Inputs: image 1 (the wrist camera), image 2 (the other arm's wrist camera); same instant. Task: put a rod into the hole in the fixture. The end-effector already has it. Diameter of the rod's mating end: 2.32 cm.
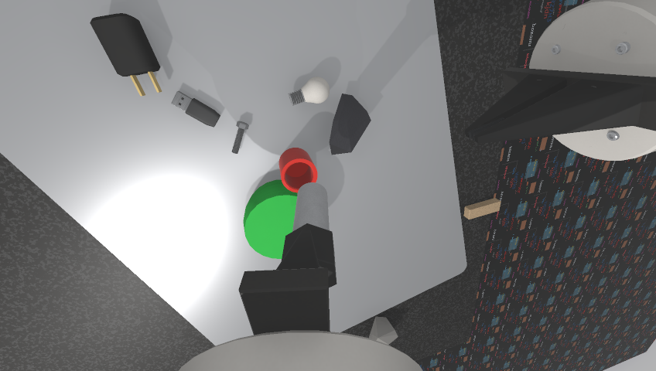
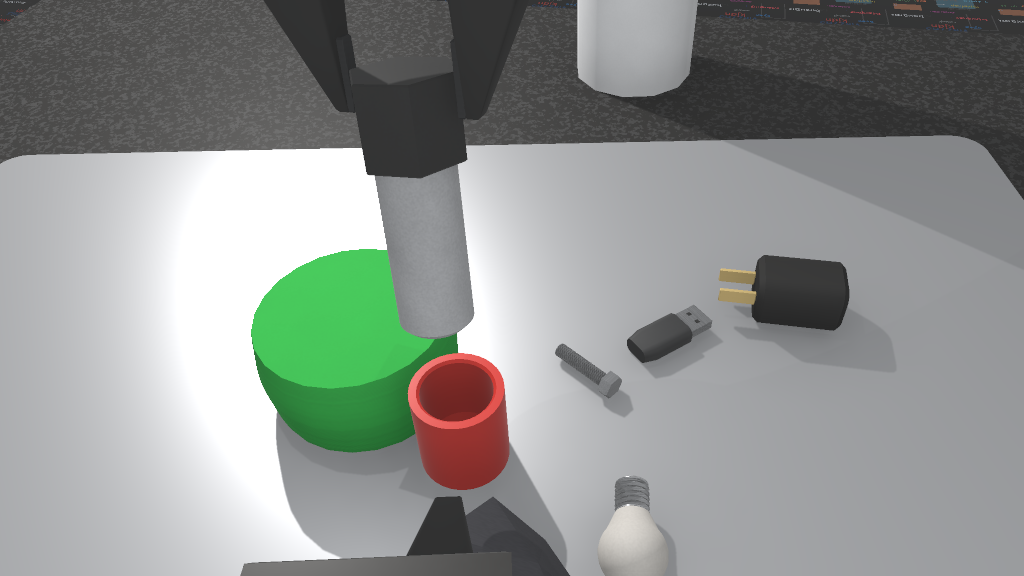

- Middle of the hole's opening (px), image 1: (299, 176)
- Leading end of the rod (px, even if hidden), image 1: (312, 193)
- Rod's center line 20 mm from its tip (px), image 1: (311, 209)
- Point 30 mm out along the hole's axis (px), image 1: (304, 189)
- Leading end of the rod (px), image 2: (437, 321)
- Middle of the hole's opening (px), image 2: (456, 389)
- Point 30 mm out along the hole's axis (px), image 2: (447, 330)
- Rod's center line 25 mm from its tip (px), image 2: (427, 250)
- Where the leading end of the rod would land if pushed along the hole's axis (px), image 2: (450, 400)
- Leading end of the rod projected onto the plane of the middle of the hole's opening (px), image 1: (305, 175)

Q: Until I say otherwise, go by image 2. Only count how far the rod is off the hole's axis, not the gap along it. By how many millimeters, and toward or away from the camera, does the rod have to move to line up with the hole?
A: 4 mm away from the camera.

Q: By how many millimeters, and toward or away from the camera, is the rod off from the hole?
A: 4 mm toward the camera.

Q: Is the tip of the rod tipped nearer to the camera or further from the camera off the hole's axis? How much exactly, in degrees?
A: 13° nearer

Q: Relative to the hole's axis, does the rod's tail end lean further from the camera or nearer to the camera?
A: Further

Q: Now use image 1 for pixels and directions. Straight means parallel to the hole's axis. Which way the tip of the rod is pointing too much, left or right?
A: It points too much to the right.

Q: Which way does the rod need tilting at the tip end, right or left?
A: Left
